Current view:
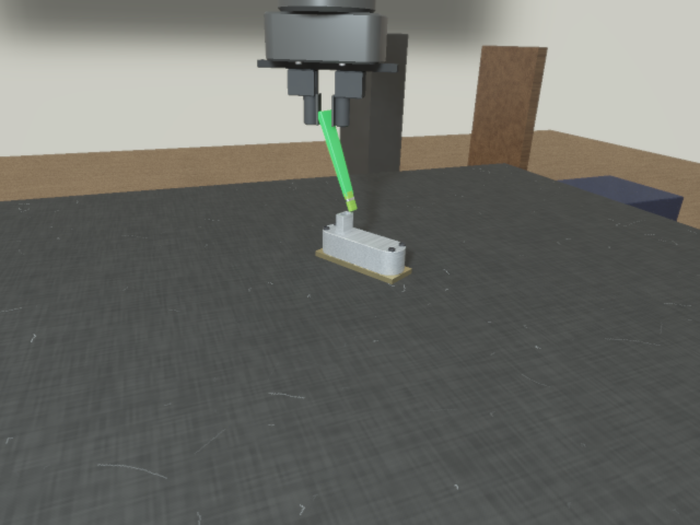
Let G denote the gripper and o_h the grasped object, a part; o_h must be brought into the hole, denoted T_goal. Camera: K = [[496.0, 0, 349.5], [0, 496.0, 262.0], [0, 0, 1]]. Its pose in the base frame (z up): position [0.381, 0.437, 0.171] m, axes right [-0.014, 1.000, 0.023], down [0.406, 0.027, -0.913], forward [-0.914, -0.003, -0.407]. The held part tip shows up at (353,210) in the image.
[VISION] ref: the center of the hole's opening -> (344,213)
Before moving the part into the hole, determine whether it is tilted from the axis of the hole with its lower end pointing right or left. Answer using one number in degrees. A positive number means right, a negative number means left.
17.8

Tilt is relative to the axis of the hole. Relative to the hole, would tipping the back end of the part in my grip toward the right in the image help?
Yes

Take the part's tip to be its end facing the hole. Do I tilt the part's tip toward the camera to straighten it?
No.

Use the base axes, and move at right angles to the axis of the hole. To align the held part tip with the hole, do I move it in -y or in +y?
-y

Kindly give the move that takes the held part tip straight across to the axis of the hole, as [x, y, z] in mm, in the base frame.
[7.6, -6.8, 0.0]

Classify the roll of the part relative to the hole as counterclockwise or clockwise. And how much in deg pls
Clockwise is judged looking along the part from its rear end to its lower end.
Hard to tell from this view: somewhere between 24.0° clockwise and 23.0° counterclockwise. I'd look again from closer, or from another side.

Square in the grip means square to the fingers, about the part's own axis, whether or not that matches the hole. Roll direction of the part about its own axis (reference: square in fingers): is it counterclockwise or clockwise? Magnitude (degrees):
Can't tell exactly from this view: probably between 36.0° clockwise and 11.0° counterclockwise. A closer look or another angle would help.

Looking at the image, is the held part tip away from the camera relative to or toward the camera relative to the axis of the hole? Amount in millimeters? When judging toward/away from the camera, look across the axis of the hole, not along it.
Unclear from this view: probably between 5 mm away and 17 mm away. A closer look or another angle would help.

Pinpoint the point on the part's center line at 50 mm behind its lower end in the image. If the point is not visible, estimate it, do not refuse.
(336,152)

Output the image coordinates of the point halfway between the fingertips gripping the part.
(326,125)

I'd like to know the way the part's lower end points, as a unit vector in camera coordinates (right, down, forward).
[0.28, 0.94, 0.17]

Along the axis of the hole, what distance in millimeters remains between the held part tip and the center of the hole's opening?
1 mm

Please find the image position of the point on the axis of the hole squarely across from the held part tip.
(344,212)

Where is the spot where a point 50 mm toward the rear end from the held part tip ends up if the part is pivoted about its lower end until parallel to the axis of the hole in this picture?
(354,150)

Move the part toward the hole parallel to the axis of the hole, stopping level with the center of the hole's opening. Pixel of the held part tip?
(353,211)
